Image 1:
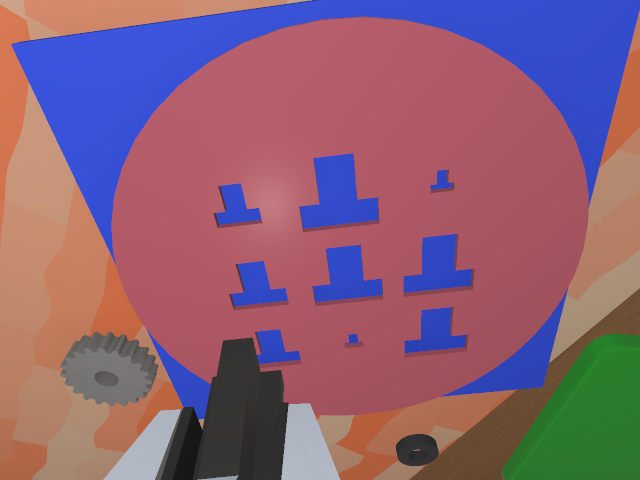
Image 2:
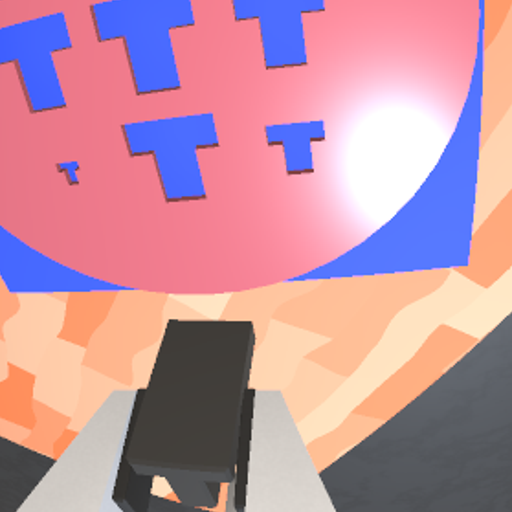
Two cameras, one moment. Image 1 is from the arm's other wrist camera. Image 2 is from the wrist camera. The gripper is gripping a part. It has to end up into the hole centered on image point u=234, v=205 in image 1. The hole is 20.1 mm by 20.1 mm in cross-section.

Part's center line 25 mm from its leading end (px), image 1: x=233, y=458
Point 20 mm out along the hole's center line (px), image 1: x=227, y=230
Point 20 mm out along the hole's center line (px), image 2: x=296, y=178
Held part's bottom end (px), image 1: x=244, y=361
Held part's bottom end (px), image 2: x=217, y=346
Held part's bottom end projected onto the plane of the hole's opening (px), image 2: x=253, y=153
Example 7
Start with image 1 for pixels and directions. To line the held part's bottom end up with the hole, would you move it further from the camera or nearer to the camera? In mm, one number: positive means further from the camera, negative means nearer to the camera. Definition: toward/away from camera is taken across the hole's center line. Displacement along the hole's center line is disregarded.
6.4
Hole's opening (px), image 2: x=297, y=149
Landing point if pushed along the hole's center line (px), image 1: x=270, y=201
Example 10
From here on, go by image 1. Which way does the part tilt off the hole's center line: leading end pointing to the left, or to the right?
Left
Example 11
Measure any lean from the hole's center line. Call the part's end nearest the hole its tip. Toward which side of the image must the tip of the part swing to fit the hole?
Right
